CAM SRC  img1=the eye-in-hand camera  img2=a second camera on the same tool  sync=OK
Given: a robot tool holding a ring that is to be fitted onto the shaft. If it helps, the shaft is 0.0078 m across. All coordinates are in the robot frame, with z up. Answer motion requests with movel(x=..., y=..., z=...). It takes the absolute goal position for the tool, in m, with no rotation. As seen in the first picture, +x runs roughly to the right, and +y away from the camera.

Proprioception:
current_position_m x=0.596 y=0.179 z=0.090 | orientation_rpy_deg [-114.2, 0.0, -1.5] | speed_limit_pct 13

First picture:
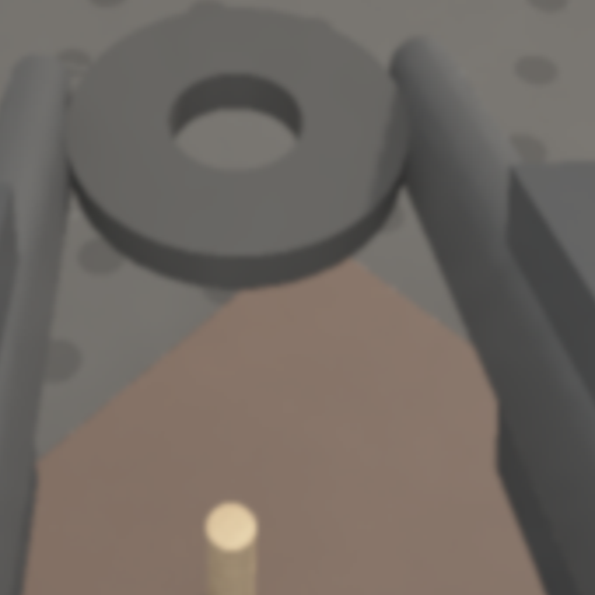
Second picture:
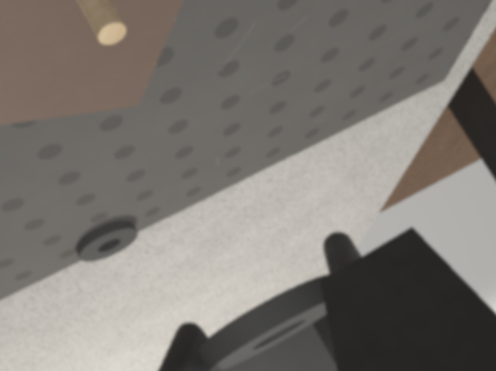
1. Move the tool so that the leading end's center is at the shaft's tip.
movel(x=0.595, y=0.177, z=0.004)
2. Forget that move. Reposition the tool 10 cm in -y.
movel(x=0.596, y=0.079, z=0.090)
